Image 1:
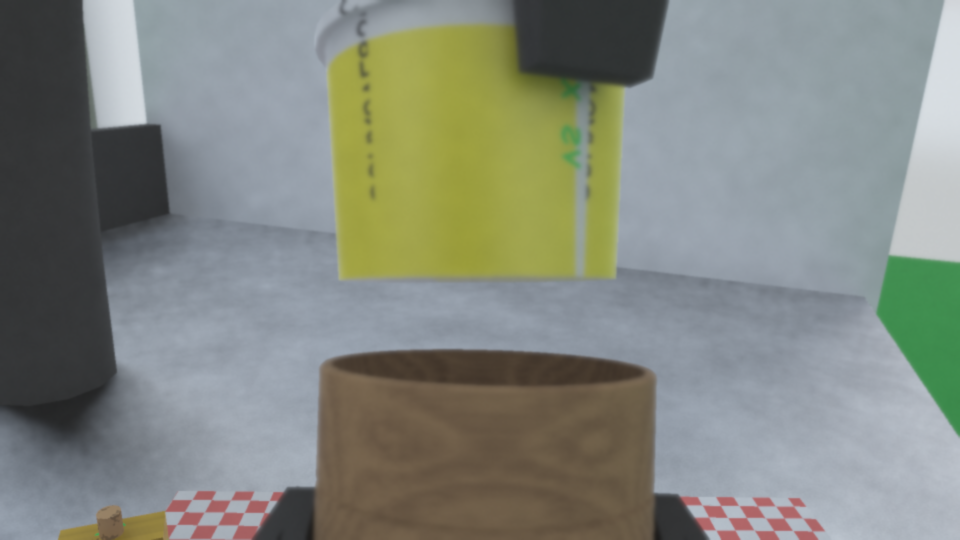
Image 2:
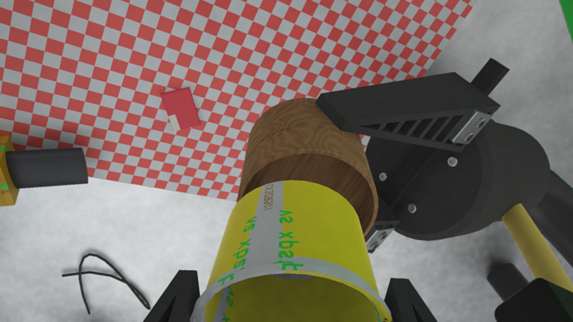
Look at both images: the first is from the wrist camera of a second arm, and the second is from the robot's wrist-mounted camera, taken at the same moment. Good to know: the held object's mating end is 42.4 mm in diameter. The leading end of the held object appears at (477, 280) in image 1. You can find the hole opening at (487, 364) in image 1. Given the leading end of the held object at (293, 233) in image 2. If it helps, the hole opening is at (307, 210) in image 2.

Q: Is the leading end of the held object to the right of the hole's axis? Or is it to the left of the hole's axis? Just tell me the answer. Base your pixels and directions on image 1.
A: left
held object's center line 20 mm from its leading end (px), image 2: (292, 284)
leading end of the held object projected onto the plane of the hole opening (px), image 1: (475, 360)
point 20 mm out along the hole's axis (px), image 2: (309, 251)
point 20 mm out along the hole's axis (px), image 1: (491, 230)
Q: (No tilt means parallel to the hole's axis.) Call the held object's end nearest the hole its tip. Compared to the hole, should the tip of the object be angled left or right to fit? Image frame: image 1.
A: Left.
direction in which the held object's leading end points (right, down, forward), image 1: [0.01, 1.00, -0.04]
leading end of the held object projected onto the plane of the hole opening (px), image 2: (293, 209)
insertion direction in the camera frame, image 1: [-0.03, 1.00, -0.03]
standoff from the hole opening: 12.6 mm
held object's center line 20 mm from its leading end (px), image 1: (476, 153)
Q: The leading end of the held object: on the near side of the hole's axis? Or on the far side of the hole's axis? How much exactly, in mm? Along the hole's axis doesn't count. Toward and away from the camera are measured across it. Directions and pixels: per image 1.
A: 4.3 mm to the far side
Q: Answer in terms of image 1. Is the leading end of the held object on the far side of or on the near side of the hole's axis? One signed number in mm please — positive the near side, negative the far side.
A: -4.3
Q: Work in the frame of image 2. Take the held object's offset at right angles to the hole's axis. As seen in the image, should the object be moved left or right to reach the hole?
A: Right
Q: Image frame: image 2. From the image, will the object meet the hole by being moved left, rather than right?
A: No
